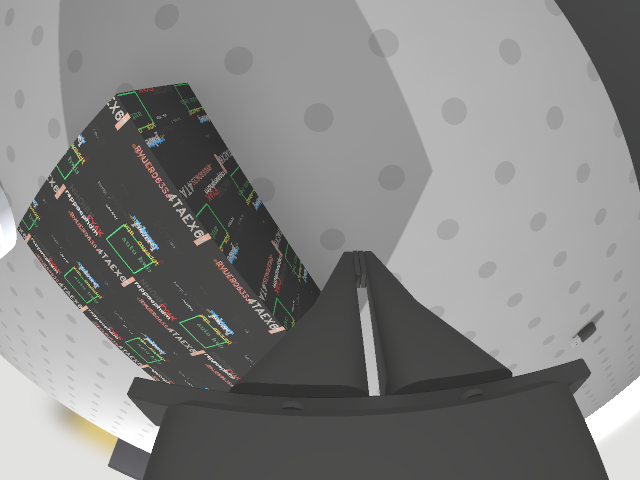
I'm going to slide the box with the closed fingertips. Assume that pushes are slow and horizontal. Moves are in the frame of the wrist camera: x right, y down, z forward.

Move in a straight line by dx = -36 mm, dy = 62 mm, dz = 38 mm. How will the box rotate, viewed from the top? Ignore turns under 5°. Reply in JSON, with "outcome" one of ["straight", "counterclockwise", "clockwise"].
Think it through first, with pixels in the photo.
The push goes from (357, 257) to (278, 367).
In the photo, it goes mostly down.
The center of mass is at (192, 294). Projected to the push's height, it's at (176, 326).
The push's line passes right of the center of mass.
Pushing down, right of the center of mass, turns it clockwise.
Answer: {"outcome": "clockwise"}

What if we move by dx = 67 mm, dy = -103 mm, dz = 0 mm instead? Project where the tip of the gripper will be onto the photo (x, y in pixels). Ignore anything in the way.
(482, 45)

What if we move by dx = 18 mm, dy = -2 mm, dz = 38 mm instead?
(383, 248)

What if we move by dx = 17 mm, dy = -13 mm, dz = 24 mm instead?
(387, 224)

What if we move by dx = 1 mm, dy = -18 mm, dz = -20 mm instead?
(368, 203)
